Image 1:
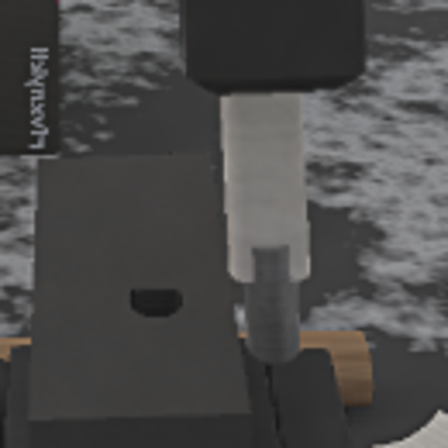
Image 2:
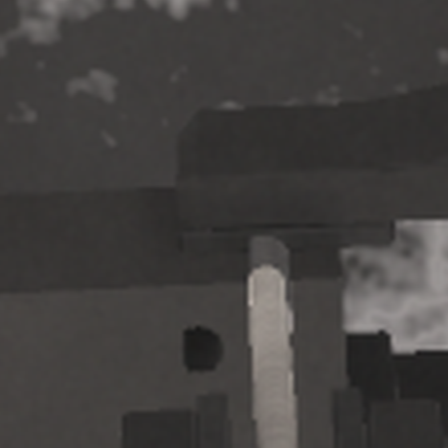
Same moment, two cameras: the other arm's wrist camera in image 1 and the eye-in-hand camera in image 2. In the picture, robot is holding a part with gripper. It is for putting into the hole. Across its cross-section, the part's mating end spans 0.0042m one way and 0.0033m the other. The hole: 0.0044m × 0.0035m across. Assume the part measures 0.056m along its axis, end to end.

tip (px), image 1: [273, 346]
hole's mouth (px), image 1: [156, 299]
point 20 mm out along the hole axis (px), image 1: [142, 68]
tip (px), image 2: [264, 256]
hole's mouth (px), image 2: [198, 350]
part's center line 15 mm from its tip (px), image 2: [271, 365]
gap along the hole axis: 0 mm
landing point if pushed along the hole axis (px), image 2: [264, 255]
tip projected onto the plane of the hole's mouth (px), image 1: [273, 348]

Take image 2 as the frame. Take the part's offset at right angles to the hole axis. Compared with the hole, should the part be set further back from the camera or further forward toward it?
Further back

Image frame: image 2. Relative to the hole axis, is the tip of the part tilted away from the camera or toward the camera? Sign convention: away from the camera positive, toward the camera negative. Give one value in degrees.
0

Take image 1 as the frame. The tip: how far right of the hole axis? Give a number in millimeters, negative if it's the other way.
+9
